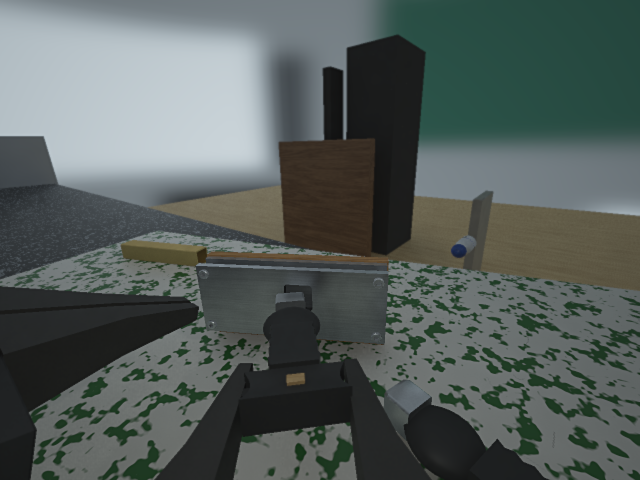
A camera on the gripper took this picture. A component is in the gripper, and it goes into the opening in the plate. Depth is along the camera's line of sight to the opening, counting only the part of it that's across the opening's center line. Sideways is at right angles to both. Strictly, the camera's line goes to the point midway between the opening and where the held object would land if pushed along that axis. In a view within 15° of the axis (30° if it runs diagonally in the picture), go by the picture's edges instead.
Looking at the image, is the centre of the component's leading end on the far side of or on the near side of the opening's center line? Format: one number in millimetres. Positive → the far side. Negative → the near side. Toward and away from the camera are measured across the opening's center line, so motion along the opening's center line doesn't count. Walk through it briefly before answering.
Tip at (290, 303), opening at (298, 297)
Gap along the axis ≈ 2.8 mm
Pushed straight in, it lands at (291, 301)
Its miss has a component of 6.3 px to the far side
Scale that way ≈ 1.35 px/mm
Offset = 6.3 / 1.35 = 4.7 mm
Answer: +4.7
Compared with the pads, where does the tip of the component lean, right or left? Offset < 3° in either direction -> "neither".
left
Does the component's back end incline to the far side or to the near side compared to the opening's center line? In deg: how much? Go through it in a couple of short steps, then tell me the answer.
Tip at (290, 303)
50 mm back along its center line: (293, 349)
If it were straight, that would be at (263, 359)
The difference has a component of 18.1 px to the near side
At about 1.7 px/mm, that's 18.1 / 1.7 = 10.6 mm
Its back end leans asin(10.6 / 50) = 12° that way, so its tip points to the far side
Answer: near side, 12°
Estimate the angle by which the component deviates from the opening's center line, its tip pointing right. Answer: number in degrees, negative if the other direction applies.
-12
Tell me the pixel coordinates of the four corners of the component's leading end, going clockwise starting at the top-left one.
(277, 294), (301, 292), (302, 313), (279, 315)
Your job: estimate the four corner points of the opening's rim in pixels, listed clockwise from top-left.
(283, 284), (311, 285), (312, 311), (285, 309)
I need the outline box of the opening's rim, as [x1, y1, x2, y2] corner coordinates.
[283, 284, 312, 311]
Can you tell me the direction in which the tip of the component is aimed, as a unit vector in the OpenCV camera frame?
[-0.13, -0.21, 0.97]
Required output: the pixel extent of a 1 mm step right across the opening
1.6
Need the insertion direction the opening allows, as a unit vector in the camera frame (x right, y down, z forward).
[0.15, -0.31, 0.94]
